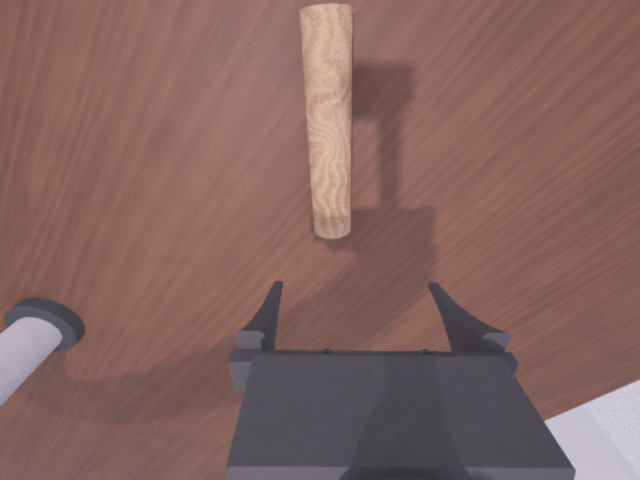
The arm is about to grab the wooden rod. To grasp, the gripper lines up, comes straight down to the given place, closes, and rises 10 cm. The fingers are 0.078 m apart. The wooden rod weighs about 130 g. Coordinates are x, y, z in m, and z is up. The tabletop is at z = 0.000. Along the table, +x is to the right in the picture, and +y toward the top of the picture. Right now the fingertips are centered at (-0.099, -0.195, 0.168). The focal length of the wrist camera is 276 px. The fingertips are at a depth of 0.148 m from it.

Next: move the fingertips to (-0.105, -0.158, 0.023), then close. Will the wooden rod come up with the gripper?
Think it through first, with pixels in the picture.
Open fingertips: (291, 150) and (376, 151)
Their height above the table: 0.023 m
Way in: clear.
The fingers overlap it by 0.016 m from their tips.
Width at the pads: 0.038 m
Once gripped, the pads press on it about 15° from head-on.
Weight: about 130 g
Center of mass: (329, 140), 0.009 m horizontally from the middle of where it's gripped
The pads can hold that.
Answer: Yes

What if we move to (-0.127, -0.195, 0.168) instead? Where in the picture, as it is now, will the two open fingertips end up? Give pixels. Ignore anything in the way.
(231, 283) and (376, 284)

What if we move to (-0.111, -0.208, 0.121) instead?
(274, 254) and (385, 255)

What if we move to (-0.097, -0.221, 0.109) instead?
(296, 259) and (397, 260)

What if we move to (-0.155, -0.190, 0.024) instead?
(241, 184) and (321, 185)
